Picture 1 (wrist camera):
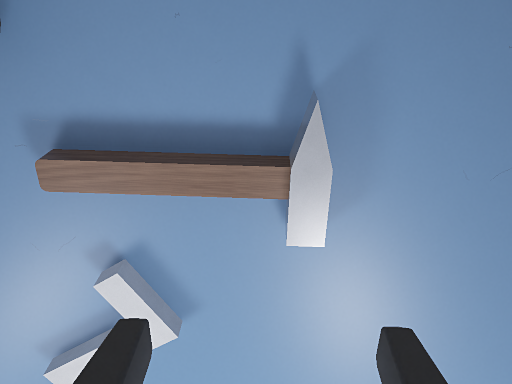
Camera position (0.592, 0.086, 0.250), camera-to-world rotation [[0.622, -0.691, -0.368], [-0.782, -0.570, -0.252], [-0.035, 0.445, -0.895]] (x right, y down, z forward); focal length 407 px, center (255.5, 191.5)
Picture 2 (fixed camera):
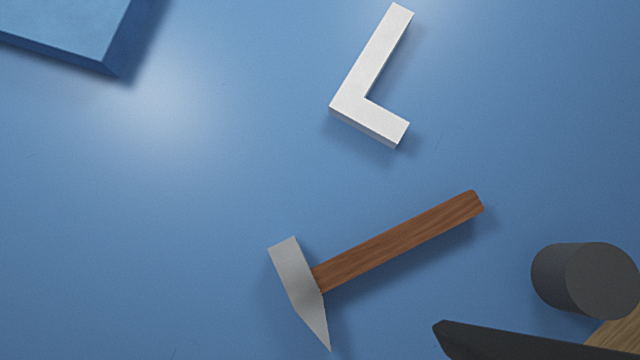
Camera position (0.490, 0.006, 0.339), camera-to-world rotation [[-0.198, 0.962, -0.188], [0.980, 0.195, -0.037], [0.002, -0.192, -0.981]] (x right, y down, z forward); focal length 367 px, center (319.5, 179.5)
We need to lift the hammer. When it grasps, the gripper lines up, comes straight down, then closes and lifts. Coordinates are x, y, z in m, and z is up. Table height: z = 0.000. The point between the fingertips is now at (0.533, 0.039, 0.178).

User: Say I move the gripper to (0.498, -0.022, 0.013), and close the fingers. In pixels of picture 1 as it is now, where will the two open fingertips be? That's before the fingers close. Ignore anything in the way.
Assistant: (266, 222) and (348, 224)

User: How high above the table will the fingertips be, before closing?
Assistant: 0.013 m

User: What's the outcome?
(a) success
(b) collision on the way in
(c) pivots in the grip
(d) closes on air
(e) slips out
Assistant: a
